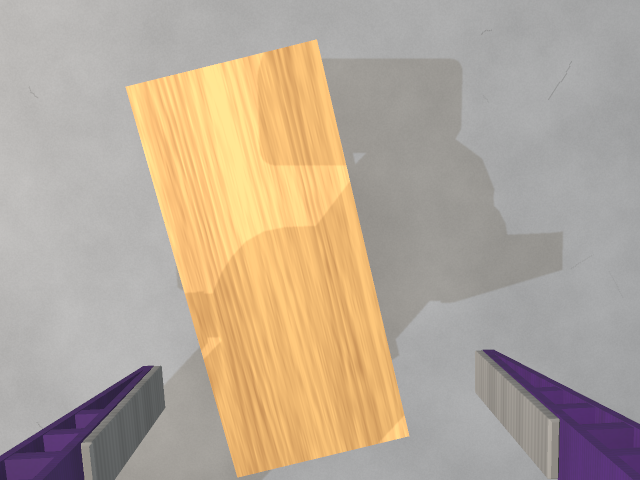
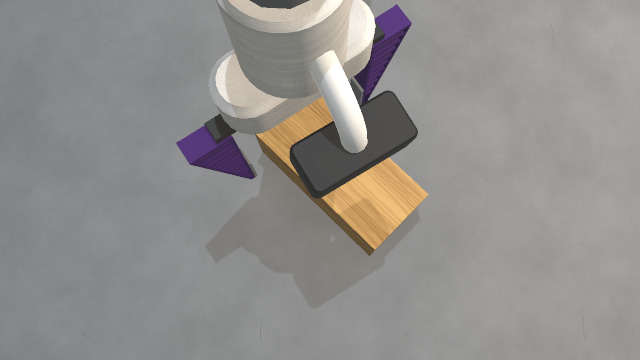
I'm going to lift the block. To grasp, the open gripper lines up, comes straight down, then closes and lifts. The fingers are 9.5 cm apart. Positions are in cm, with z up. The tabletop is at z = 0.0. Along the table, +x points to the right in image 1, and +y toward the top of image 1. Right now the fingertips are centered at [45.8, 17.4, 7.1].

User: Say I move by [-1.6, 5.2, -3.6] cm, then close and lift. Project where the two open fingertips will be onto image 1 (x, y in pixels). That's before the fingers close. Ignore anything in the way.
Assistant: [152, 210] and [400, 200]

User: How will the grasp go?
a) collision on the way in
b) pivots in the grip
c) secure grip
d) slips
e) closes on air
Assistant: c

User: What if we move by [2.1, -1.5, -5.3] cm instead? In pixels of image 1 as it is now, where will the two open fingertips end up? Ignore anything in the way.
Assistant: [258, 362] and [471, 351]

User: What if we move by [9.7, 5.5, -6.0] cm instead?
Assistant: [429, 202] and [639, 193]
